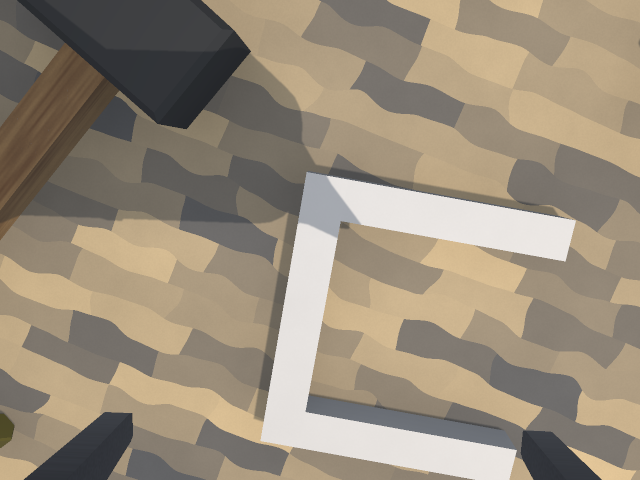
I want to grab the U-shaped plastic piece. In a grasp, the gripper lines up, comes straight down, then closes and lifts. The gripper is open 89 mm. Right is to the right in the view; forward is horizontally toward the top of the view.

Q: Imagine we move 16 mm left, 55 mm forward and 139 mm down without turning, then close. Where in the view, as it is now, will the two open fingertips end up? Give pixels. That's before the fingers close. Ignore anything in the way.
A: (202, 169) and (391, 175)

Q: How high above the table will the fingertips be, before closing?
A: 7 mm

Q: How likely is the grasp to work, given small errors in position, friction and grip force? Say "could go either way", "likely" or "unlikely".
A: unlikely
